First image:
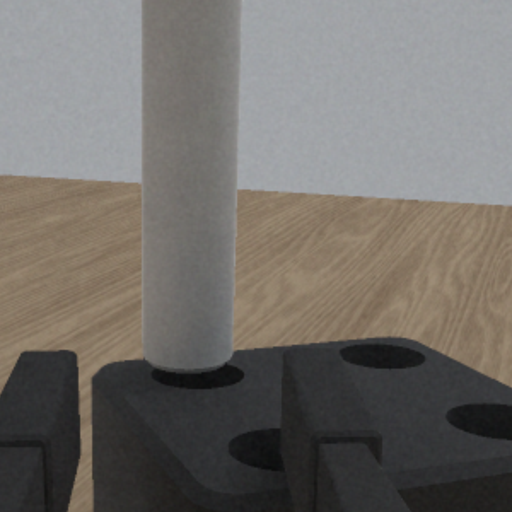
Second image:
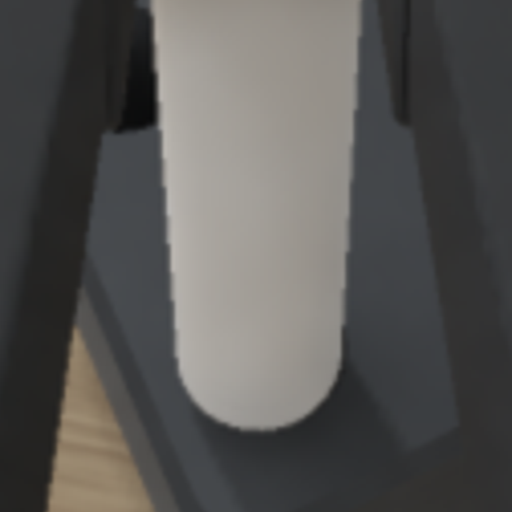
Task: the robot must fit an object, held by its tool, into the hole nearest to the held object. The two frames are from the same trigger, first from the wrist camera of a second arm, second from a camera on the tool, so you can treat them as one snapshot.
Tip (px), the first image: (187, 358)
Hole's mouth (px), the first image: (197, 374)
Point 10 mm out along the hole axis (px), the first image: (198, 316)
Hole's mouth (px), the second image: (263, 349)
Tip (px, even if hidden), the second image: (259, 354)
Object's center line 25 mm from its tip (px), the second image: (258, 215)
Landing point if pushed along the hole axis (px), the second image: (261, 367)
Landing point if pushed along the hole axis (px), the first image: (187, 373)

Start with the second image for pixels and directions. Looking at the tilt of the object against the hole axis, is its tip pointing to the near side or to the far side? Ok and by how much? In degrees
0°

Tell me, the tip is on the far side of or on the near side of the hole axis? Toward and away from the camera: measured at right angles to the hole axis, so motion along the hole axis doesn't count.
Near side
